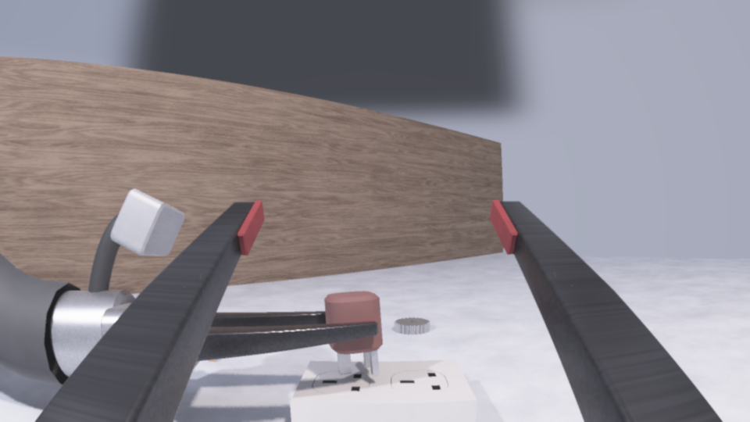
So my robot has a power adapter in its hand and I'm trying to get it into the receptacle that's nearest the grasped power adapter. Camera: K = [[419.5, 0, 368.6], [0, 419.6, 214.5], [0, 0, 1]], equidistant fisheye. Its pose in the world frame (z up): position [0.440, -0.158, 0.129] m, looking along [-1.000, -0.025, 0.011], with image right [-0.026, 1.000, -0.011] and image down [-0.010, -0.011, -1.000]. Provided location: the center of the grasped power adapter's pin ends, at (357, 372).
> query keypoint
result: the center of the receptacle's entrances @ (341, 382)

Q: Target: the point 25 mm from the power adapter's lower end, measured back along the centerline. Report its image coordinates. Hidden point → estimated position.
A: (353, 334)

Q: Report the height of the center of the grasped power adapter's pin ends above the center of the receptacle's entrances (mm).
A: 4.9

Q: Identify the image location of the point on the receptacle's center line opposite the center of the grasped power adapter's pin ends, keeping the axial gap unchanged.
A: (341, 374)

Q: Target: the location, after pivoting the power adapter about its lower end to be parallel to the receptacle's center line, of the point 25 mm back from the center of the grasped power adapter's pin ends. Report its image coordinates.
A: (356, 335)

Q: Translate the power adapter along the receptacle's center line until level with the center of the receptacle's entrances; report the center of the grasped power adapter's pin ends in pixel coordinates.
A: (357, 379)

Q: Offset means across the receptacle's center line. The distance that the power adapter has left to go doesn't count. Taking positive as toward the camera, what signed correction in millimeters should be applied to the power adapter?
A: +4.6 mm

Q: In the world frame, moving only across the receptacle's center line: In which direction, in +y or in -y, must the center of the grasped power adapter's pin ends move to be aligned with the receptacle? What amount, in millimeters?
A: 9.6 mm -y

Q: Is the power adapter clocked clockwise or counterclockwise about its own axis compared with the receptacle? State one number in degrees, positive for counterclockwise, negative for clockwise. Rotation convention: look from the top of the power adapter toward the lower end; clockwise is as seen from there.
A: 13.7

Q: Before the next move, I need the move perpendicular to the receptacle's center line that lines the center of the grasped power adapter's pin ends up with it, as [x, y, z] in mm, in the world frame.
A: [5.4, -9.6, 0.0]

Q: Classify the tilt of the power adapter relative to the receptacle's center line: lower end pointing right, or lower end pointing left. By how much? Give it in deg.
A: 3.4° right

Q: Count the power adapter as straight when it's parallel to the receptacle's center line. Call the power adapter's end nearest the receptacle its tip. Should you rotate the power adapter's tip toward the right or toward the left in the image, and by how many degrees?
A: Toward the left, 3.4°

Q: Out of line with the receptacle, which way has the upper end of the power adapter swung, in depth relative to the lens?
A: Away from the lens

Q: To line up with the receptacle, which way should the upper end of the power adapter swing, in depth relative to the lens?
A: Toward the lens

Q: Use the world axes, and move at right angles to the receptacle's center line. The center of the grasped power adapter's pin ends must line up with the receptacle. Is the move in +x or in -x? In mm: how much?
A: 5.4 mm +x
